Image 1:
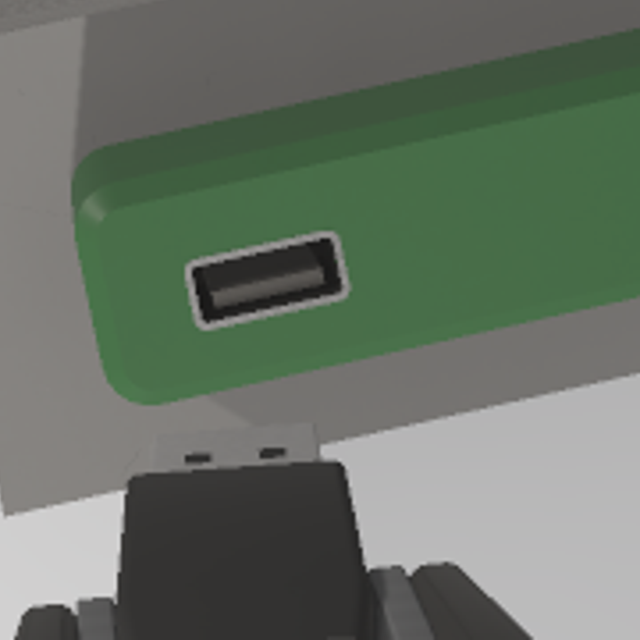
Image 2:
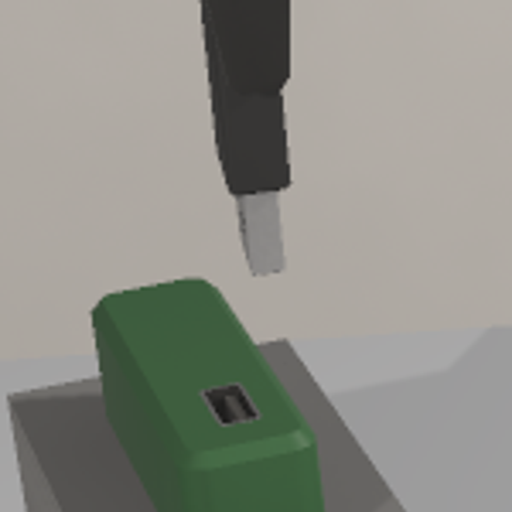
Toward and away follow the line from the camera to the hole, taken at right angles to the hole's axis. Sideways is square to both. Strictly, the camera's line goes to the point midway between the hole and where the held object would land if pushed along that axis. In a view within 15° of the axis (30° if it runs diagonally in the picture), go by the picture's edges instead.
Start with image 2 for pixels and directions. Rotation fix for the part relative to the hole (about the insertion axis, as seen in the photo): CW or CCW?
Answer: CCW
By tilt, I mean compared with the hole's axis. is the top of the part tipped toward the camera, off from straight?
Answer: yes
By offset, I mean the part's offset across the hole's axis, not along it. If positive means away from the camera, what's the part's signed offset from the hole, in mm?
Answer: -5.2 mm
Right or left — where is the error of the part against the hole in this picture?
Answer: Right
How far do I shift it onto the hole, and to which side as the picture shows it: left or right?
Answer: 6.9 mm to the left
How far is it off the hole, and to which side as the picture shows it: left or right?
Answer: 6.9 mm to the right
